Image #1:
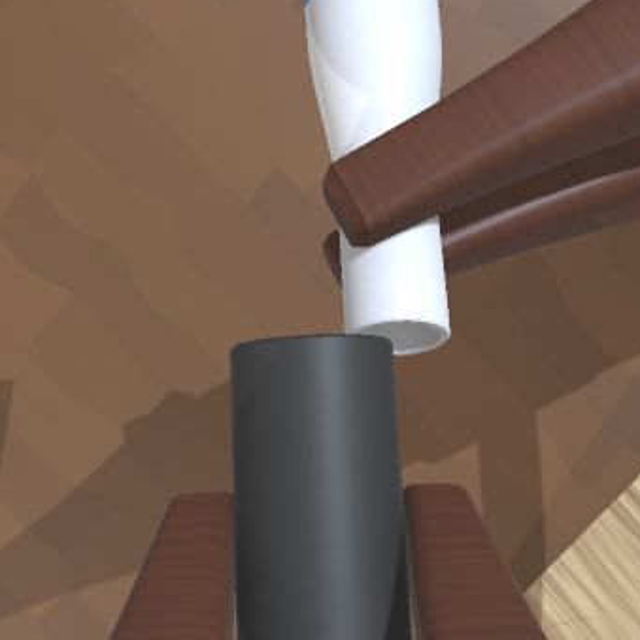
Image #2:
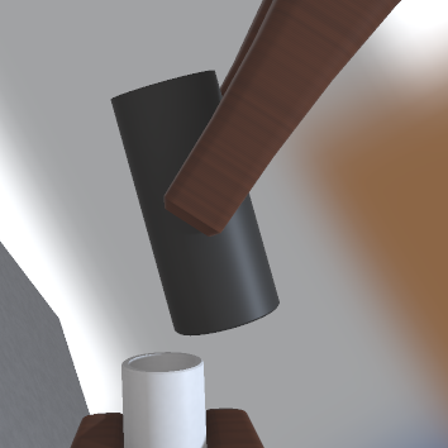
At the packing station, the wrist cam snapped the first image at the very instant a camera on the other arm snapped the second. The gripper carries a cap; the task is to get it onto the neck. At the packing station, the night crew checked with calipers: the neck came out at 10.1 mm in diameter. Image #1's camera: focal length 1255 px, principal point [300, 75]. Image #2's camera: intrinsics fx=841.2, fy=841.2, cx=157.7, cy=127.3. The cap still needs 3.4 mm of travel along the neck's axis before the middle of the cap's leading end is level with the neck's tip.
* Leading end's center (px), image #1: [311, 344]
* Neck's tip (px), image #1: [398, 338]
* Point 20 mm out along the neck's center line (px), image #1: [415, 557]
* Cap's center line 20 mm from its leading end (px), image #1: [322, 586]
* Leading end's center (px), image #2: [227, 317]
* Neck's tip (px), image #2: [162, 361]
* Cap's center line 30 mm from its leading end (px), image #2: [166, 99]
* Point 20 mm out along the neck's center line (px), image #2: [156, 198]
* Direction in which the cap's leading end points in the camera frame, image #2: [0.27, 0.96, -0.02]
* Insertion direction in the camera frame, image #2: [0.04, 1.00, -0.03]
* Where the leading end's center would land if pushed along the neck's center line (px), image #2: [228, 343]
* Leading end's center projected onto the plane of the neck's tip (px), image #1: [309, 307]
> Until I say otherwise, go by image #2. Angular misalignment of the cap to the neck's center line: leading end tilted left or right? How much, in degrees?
Right, 13 deg
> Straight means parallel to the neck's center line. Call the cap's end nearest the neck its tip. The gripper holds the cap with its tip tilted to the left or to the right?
The tip is tilted to the right.
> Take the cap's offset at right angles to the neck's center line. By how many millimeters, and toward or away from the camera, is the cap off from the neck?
9 mm away from the camera.
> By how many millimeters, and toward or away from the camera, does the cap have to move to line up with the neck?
9 mm toward the camera.
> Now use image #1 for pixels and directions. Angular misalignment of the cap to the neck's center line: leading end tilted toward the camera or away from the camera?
Toward
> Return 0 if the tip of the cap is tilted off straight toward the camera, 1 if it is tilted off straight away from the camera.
0
